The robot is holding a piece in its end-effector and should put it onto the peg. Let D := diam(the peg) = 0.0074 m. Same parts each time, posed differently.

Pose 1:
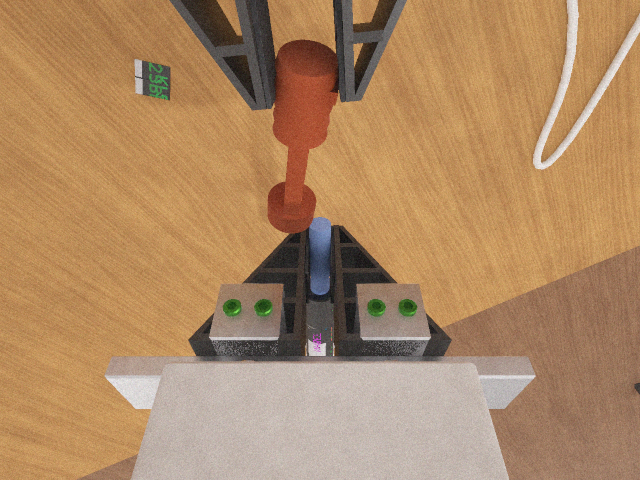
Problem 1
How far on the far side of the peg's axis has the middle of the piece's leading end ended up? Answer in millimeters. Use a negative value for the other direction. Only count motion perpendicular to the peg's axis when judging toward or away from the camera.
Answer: +1.8
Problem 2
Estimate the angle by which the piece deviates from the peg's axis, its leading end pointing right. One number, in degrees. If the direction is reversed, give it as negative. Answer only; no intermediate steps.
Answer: -7
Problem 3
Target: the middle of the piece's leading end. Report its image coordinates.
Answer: [290, 214]
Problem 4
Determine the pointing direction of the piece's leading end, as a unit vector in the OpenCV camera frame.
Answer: [-0.13, 0.52, 0.84]

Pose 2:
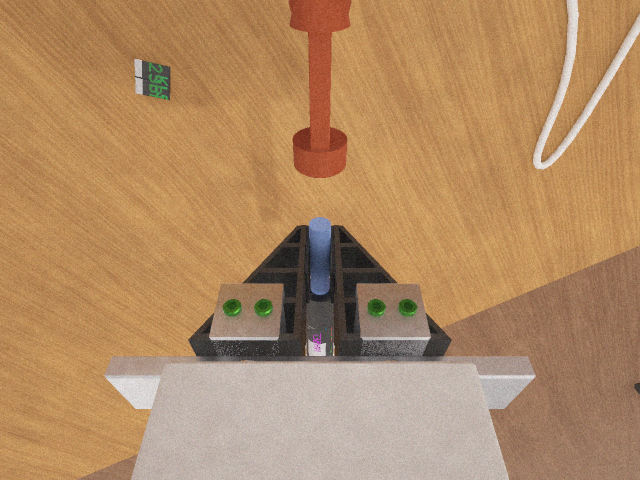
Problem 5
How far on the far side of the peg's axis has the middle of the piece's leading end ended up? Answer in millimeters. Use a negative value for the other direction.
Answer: 0.0
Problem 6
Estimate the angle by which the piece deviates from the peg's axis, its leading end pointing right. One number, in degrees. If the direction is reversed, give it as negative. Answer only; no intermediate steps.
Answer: 0
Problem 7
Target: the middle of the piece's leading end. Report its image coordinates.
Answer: [319, 164]
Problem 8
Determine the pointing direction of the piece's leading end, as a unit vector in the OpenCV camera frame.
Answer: [0.00, 0.73, 0.68]

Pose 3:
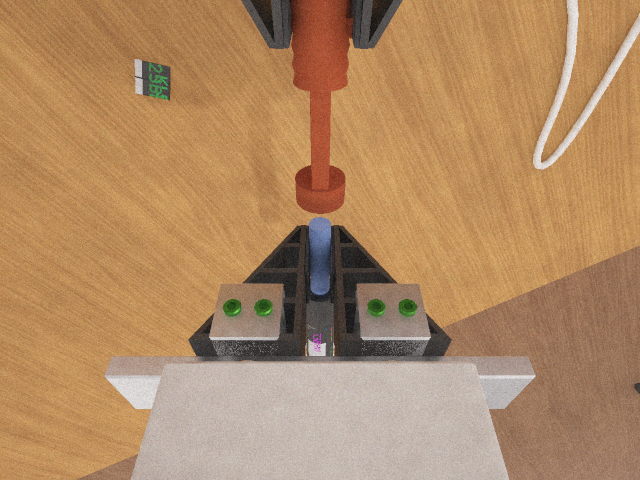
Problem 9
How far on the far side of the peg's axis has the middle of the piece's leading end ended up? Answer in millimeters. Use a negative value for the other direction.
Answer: 0.0
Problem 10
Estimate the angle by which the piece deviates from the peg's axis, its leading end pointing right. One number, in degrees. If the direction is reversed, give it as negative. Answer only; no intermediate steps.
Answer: 0
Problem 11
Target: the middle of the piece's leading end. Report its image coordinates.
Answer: [320, 199]
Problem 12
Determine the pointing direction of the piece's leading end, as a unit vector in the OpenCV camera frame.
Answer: [0.00, 0.73, 0.68]

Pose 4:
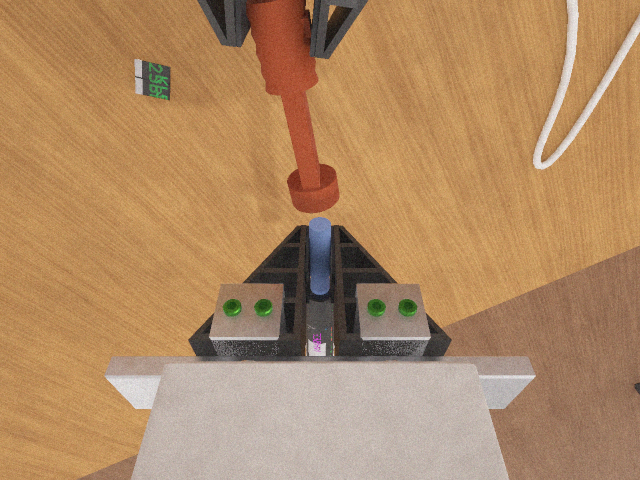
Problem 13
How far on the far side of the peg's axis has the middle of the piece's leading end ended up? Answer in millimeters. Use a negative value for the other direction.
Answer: +1.2
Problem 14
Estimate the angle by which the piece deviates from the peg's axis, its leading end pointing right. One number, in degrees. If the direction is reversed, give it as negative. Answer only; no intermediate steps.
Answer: +9
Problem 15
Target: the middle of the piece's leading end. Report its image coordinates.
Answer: [316, 198]
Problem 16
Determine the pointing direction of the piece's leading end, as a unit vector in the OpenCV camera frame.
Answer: [0.16, 0.72, 0.67]

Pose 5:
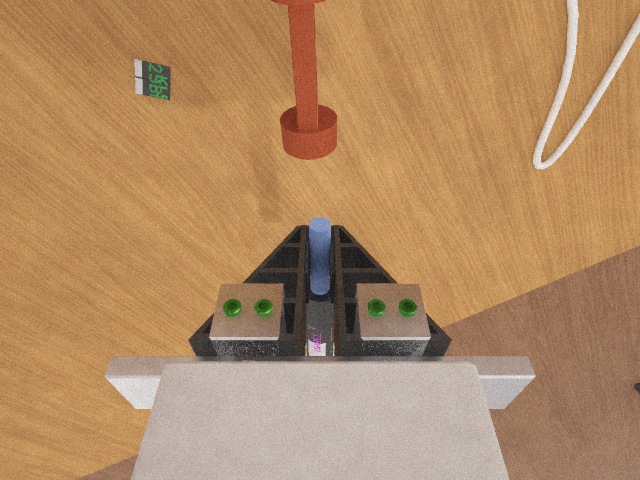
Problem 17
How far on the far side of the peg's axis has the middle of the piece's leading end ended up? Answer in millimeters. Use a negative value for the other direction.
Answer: +0.3
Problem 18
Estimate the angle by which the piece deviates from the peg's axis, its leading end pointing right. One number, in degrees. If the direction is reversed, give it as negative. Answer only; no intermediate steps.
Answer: +2
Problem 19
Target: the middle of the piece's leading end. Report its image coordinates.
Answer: [310, 144]
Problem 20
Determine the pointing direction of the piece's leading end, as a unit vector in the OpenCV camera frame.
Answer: [0.03, 0.68, 0.74]

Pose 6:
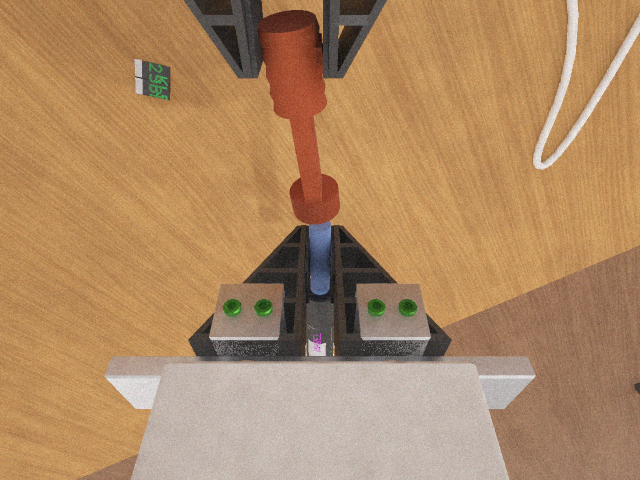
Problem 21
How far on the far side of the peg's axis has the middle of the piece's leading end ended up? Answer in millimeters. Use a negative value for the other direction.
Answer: +1.0
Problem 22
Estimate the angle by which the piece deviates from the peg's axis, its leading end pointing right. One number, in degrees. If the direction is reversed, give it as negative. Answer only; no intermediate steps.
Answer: +6
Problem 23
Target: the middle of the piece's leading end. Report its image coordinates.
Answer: [316, 208]
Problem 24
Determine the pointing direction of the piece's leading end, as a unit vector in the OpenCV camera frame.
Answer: [0.11, 0.65, 0.75]

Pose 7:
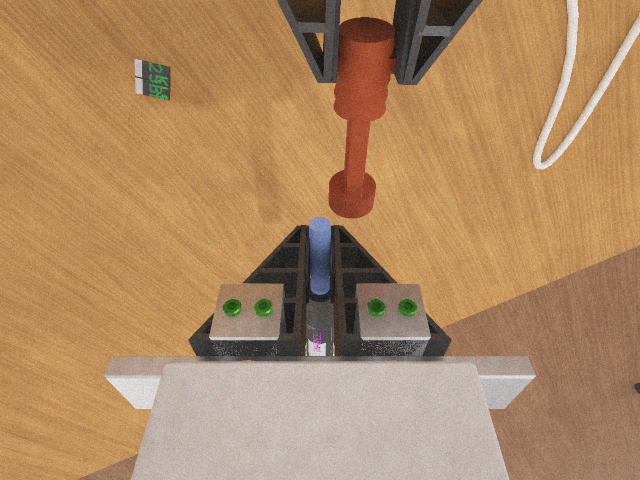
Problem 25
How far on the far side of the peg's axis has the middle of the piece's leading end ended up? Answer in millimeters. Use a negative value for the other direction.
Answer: +7.3
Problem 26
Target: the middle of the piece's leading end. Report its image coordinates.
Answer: [350, 202]
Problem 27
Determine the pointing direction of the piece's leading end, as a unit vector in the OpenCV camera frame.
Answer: [0.00, 0.61, 0.79]

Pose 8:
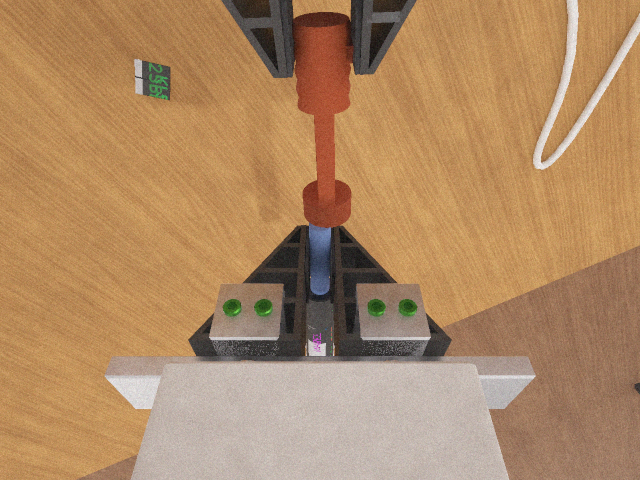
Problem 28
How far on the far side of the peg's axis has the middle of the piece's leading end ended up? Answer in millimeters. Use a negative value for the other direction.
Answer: +0.1
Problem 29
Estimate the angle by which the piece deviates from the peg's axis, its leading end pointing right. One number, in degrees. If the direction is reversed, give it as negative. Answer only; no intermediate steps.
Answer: +2
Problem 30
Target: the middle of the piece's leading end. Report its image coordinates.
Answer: [327, 212]
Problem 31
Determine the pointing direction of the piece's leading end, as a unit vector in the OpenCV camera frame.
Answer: [0.04, 0.72, 0.69]
